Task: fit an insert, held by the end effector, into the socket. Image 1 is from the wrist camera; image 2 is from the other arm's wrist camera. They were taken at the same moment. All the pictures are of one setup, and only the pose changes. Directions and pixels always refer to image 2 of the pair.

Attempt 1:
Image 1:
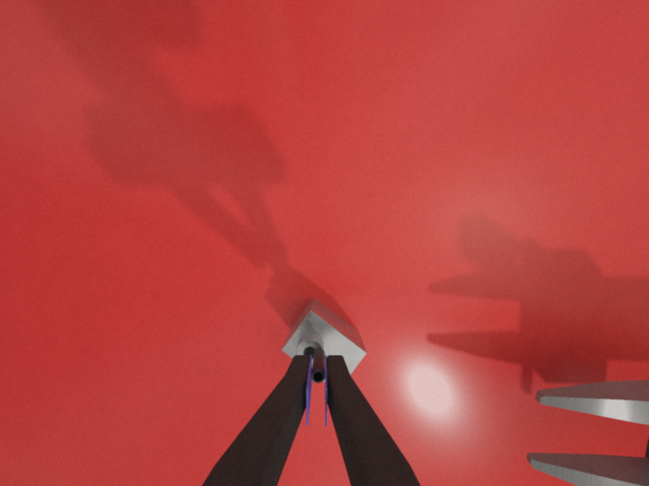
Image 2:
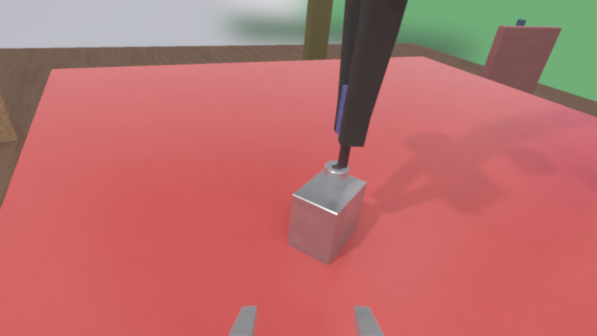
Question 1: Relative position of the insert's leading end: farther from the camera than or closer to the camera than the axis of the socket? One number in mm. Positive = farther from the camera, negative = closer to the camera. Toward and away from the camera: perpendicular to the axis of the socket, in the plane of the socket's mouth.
-5.8
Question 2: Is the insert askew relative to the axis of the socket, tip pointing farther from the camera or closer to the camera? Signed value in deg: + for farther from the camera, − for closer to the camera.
0
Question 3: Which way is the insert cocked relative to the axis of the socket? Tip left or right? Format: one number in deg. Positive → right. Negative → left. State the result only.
0
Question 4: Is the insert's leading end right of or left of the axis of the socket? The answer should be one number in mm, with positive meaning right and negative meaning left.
+3.4
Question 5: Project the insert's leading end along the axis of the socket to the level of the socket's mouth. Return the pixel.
(341, 171)

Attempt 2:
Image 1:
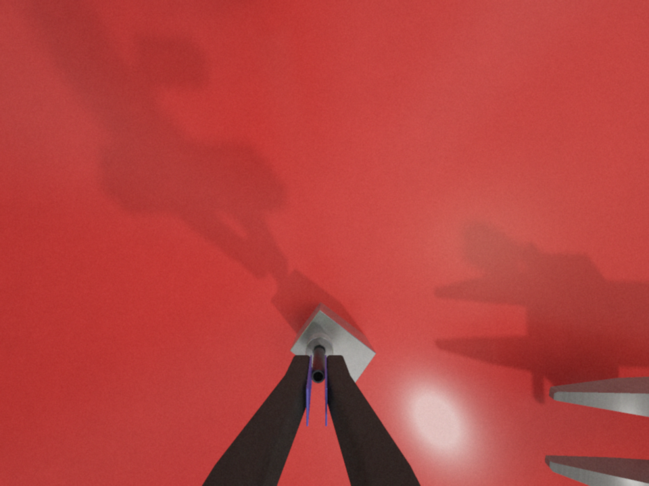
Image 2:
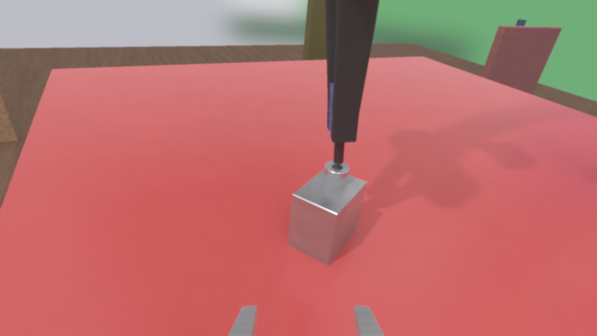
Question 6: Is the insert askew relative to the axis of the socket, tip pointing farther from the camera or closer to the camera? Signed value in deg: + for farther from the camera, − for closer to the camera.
+1
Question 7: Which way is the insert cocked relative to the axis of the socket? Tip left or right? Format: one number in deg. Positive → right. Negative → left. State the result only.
+5
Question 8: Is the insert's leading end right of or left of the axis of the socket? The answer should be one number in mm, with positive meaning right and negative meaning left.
+0.1
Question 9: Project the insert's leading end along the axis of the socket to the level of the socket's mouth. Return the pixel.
(337, 166)
